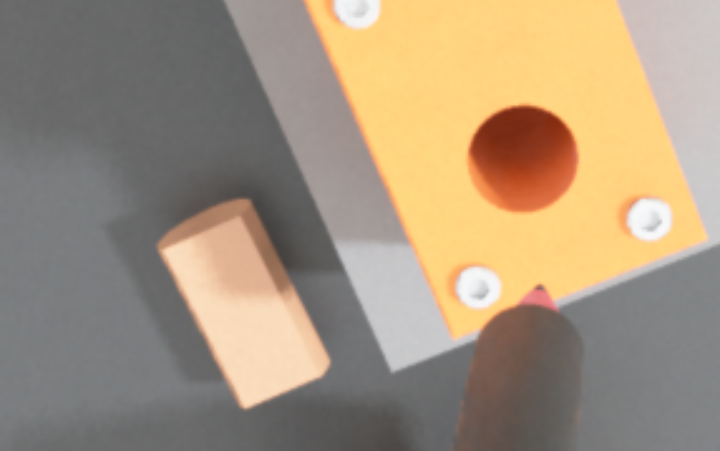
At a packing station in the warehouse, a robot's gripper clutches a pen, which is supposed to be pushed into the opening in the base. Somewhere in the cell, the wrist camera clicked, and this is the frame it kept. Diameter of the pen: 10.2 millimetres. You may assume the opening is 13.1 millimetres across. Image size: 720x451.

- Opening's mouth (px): (522, 159)
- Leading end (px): (540, 288)
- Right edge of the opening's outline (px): (577, 148)
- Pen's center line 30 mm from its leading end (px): (522, 400)
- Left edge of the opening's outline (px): (468, 170)
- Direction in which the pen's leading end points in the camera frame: [0.11, -0.38, 0.92]
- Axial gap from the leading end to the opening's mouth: 42.4 mm
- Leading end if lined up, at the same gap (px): (544, 273)
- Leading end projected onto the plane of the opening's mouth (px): (519, 173)
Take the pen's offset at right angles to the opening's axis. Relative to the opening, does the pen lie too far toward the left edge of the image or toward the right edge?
It lies too far toward the left edge.
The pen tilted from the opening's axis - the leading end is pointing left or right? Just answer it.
Right
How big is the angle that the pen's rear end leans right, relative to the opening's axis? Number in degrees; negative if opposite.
-6
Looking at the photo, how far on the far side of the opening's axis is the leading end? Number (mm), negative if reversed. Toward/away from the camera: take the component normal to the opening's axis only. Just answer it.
+1.5
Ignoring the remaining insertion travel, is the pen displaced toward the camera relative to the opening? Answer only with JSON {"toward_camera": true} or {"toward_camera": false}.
{"toward_camera": false}
